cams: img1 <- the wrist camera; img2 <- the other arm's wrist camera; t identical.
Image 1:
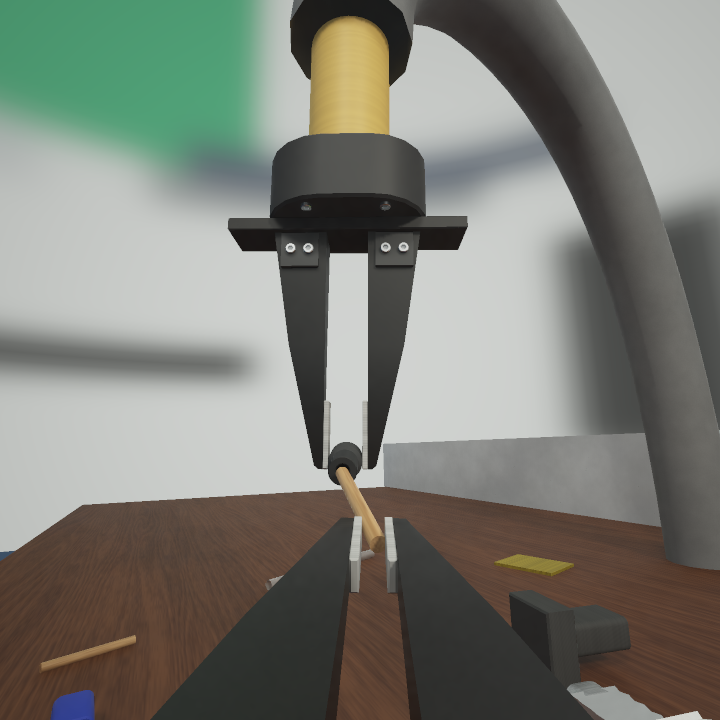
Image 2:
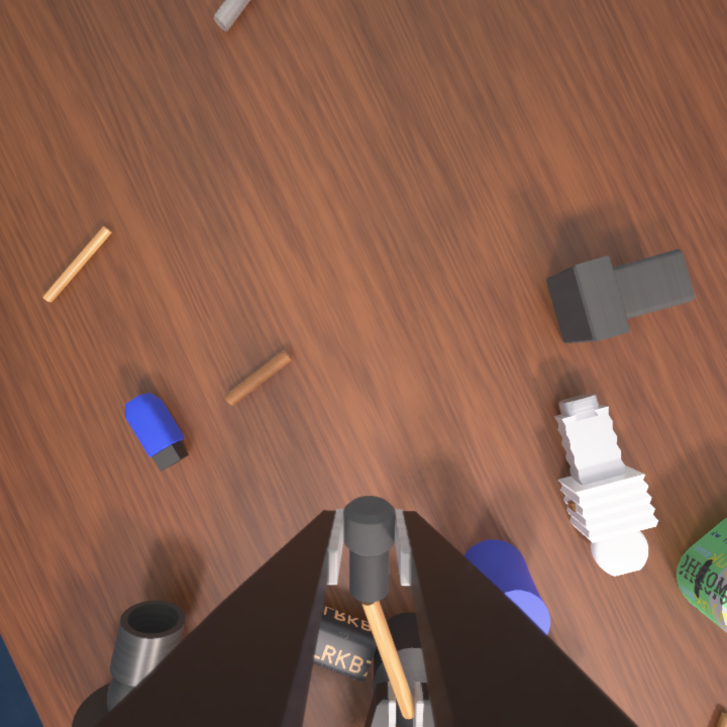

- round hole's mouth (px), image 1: (342,471)

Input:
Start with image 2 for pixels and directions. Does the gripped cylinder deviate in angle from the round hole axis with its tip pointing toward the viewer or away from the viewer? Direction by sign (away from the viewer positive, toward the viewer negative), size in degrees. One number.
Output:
-9

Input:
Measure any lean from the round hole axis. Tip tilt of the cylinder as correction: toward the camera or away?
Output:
As correction, the tip should be tilted 9° away from the camera.
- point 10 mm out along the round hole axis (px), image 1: (340,477)
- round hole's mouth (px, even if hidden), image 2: (369,589)
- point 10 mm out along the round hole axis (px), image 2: (368,619)

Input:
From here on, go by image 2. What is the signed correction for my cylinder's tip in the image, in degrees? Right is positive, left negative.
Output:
15°

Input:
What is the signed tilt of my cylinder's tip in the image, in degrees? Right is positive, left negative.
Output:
-15°
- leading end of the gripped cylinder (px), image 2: (369,598)
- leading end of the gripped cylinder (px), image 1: (342,473)
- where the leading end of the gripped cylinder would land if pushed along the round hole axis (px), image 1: (342,471)
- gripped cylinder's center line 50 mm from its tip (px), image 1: (378,543)
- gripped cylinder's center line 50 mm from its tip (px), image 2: (408,710)
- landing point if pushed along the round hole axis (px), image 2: (369,589)

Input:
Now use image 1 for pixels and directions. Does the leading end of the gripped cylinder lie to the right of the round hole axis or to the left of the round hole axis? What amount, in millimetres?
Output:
0 mm
